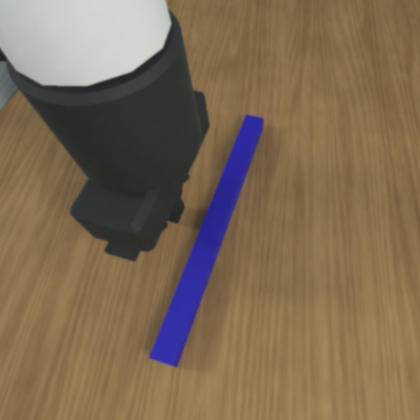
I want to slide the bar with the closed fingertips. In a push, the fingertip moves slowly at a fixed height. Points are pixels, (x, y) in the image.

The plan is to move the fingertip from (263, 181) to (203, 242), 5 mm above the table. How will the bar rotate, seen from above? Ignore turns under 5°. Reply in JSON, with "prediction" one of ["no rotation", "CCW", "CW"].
{"prediction": "no rotation"}
